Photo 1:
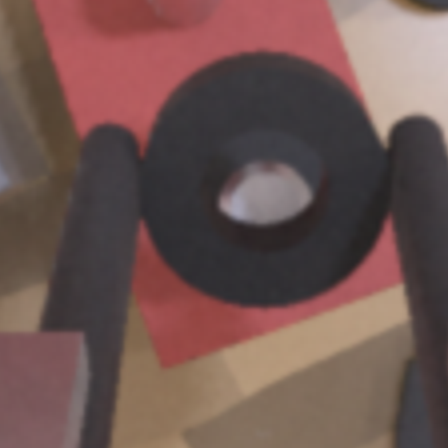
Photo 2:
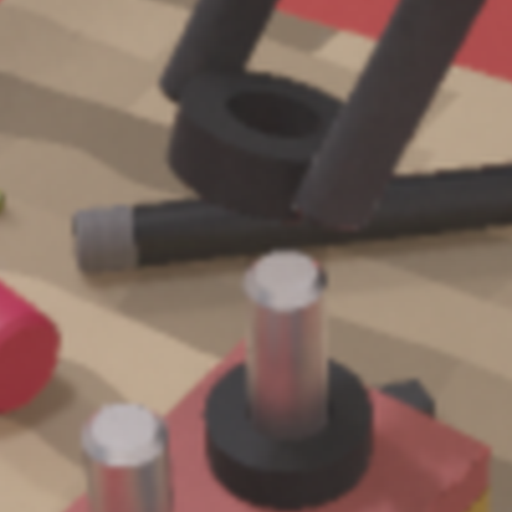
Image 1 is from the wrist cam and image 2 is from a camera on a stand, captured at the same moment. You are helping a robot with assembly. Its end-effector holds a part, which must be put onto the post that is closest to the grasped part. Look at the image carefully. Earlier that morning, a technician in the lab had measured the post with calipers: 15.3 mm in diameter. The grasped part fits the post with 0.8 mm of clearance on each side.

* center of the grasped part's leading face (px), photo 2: [258, 174]
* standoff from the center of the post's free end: 26.6 mm
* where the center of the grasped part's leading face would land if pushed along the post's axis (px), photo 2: [261, 286]
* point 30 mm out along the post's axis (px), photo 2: [283, 144]

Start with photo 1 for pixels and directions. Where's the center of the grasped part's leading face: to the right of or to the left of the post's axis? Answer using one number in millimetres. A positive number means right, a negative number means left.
-0.5
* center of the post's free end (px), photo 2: [285, 272]
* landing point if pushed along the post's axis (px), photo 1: [262, 173]
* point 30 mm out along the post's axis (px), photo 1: [265, 206]
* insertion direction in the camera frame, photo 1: [0.01, 0.17, 0.99]
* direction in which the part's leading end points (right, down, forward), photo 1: [-0.03, -0.17, 0.99]
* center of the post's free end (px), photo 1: [265, 207]

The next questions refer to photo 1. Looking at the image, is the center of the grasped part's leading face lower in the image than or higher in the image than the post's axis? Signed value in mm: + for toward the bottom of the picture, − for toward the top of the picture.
-5.6

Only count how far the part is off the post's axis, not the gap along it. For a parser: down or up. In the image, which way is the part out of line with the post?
up
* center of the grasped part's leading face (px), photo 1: [262, 166]
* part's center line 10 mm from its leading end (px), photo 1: [265, 188]

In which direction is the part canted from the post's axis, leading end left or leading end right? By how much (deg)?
left, 2°

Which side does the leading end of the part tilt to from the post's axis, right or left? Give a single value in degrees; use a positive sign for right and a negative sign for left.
-2
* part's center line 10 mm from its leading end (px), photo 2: [271, 123]

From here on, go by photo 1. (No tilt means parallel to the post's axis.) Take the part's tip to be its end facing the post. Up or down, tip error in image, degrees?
Up 19°

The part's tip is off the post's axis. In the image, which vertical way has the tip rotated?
Up

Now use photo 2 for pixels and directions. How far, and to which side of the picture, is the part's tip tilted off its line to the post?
15° to the left

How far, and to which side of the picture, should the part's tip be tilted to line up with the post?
15° to the right
